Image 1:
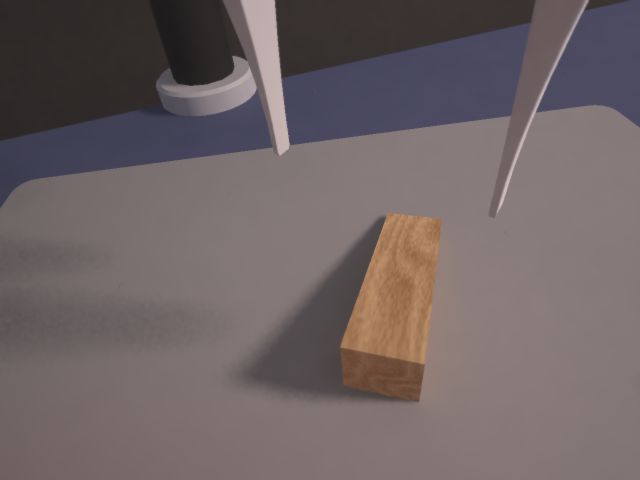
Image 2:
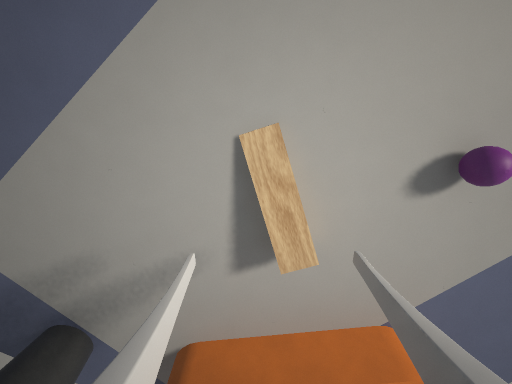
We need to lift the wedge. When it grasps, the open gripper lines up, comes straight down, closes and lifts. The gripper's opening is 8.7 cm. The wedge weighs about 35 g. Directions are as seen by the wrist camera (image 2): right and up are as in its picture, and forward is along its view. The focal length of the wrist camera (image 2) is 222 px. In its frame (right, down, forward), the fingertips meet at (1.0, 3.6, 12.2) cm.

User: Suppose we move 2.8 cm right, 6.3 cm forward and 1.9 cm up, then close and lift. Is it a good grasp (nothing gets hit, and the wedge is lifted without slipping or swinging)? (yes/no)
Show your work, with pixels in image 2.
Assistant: Open fingertips: (249, 213) and (353, 212)
Their height above the table: 0.8 cm
Way in: clear.
The fingers overlap it by 1.4 cm from their tips.
Width at the pads: 3.3 cm
Once gripped, the pads press on it about 10° from head-on.
Weight: about 35 g
Center of mass: (283, 215), 0.1 cm horizontally from the middle of where it's gripped
The pads can hold that.
Answer: yes

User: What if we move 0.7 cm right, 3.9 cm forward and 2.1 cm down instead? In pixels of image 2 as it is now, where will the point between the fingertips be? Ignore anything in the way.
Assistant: (279, 270)

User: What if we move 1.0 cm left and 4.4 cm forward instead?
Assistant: (256, 240)

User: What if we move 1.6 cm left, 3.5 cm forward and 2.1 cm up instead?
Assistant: (247, 213)

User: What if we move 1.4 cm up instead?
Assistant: (274, 231)
